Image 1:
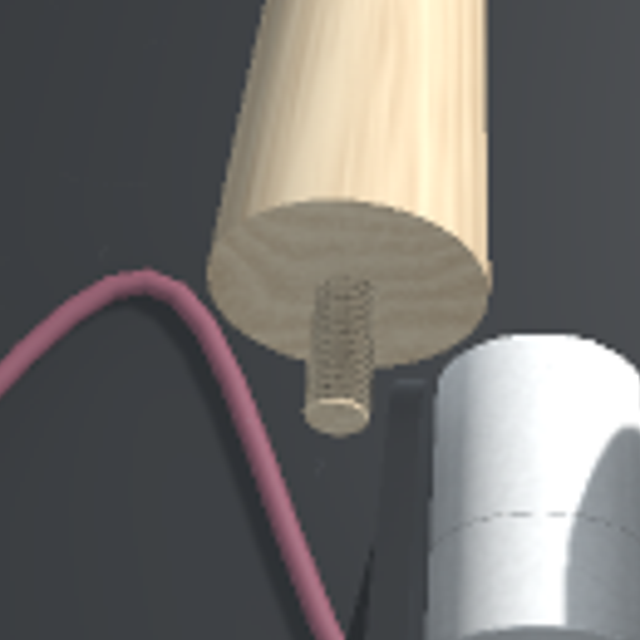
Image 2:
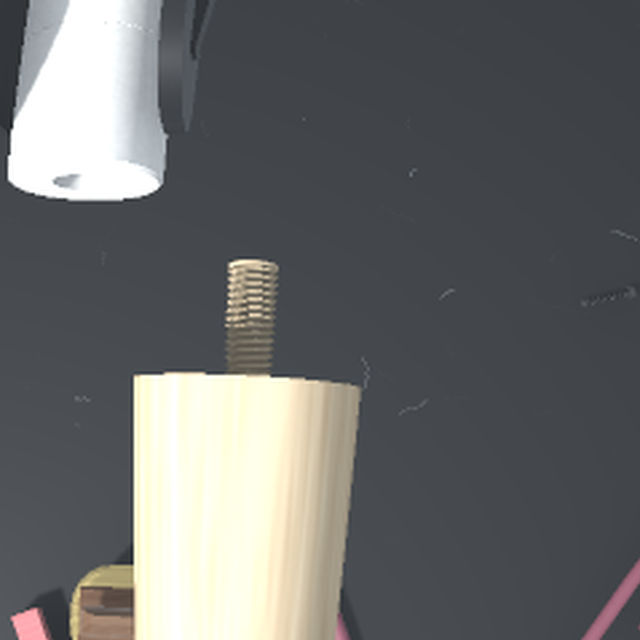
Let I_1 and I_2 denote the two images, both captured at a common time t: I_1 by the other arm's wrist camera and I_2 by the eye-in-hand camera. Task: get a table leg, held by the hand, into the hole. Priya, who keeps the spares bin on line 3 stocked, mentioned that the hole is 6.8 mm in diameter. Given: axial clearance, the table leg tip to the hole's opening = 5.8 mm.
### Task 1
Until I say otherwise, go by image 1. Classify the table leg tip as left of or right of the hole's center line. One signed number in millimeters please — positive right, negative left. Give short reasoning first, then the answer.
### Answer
Tip at [336, 419], hole at [540, 389]
Gap along the axis ≈ 5.8 mm
Pushed straight in, it lands at [331, 476]
Its miss has a component of 204.0 px left
Scale that way ≈ 12.19 px/mm
Offset = 204.0 / 12.19 = 16.7 mm
So: -16.7
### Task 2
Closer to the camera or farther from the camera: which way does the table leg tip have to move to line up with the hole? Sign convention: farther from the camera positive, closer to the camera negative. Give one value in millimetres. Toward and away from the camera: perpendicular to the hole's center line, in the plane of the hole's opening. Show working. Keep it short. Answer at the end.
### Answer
Image 1: tip at [336, 419], hole at [540, 389]
Image 2: tip at [254, 264], hole at [85, 182]
Let g be the gap along the axis, d the offset away from image 1's camera, and s the offset to the right in image 1
s ≈ -16.7 mm
In image 1 it looks -2.8 mm out along the axis: 0.84 g - 0.54 d - 0.05 s = -2.8
In image 2 it looks 8.3 mm out along the axis: 0.96 g + 0.25 d + 0.07 s = 8.3
Solving: g = 5.8 mm, d = 15.7 mm
So: -15.7
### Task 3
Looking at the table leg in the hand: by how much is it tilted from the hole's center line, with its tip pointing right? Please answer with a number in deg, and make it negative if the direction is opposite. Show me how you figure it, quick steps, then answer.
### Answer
Tip at [336, 419]
50 mm back along its center line: [373, 24]
If it were straight, that would be at [377, 27]
The difference has a component of 4.3 px left
At about 9.11 px/mm, that's 4.3 / 9.11 = 0.5 mm
Its rear end leans asin(0.5 / 50) = 1° that way, so its tip points right
So: +1
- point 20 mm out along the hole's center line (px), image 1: [540, 195]
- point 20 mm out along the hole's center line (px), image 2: [72, 369]
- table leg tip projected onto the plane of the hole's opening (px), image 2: [257, 217]
